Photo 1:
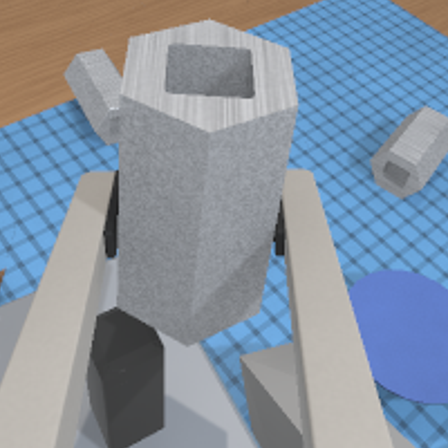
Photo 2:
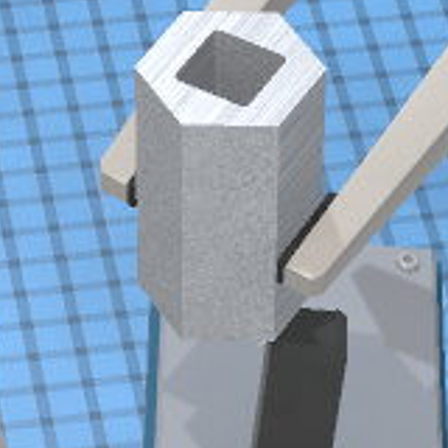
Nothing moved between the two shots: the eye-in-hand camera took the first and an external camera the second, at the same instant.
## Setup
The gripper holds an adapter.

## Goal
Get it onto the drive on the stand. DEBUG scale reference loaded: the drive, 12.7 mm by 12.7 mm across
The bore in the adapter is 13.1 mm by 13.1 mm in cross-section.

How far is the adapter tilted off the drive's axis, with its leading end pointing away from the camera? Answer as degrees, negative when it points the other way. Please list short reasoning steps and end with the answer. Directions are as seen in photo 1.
If it were straight, the adapter would be seen about 32° from end-on
It's seen about 39° from end-on
Its back end leans 39 - 32 = 7° further from the camera, so its leading end points nearer to the camera
Answer: -7

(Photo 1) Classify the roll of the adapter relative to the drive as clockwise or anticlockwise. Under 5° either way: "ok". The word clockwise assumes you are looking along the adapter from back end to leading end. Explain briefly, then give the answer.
Across its leading end, its midline runs from (121, 274) to (256, 281)
Matched to the drive, that would run from (126, 302) to (247, 255)
So it's rolled about 29° clockwise
Answer: Clockwise

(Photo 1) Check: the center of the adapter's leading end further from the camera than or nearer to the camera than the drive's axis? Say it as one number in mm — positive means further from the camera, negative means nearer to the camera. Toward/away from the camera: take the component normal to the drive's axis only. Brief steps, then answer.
Photo 1: leading end at (189, 277), drive at (121, 332)
Photo 2: leading end at (228, 285), drive at (309, 326)
Let g be the gap along the axis, d the offset away from photo 1's camera, and s the offset to the right in photo 1
s ≈ 12.8 mm
In photo 1 it looks 7.8 mm out along the axis: 0.48 g + 0.87 d - 0.08 s = 7.8
In photo 2 it looks 4.6 mm out along the axis: 0.75 g - 0.63 d + 0.21 s = 4.6
Solving: g = 7.6 mm, d = 6.0 mm
Answer: +6.0

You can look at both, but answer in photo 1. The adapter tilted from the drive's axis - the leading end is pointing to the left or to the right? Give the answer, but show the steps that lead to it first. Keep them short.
Leading end at (189, 277)
30 mm back along its center line: (201, 157)
If it were straight, that would be at (193, 172)
The difference has a component of 8.8 px to the right
At about 6.17 px/mm, that's 8.8 / 6.17 = 1.4 mm
Its back end leans asin(1.4 / 30) = 3° that way, so its leading end points to the left
Answer: Left

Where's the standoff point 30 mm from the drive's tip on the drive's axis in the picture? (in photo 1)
(113, 235)

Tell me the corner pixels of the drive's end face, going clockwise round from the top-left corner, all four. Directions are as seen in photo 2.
(278, 302), (341, 307), (341, 350), (277, 345)

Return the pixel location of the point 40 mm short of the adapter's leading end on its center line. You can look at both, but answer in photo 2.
(230, 104)

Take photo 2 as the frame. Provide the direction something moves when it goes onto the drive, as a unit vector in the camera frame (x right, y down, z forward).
[-0.11, 0.71, 0.70]

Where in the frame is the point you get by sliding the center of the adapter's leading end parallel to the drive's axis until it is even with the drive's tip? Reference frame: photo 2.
(223, 319)

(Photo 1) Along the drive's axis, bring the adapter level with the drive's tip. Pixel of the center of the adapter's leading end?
(188, 299)

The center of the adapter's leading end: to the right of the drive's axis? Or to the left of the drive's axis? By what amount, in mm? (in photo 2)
Left, 14.1 mm

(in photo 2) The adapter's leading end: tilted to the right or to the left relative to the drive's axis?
Right

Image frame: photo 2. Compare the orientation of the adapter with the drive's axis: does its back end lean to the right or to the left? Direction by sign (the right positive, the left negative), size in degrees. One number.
-5
